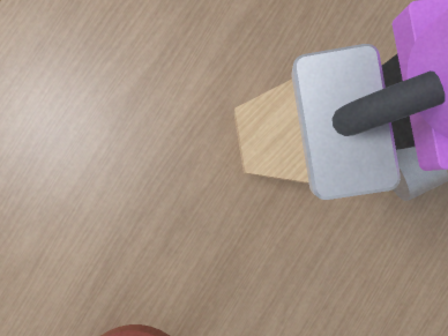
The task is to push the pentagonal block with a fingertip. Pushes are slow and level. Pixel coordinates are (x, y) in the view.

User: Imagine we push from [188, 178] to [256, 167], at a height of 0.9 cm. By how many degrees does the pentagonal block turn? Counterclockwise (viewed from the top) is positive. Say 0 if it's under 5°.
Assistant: 7
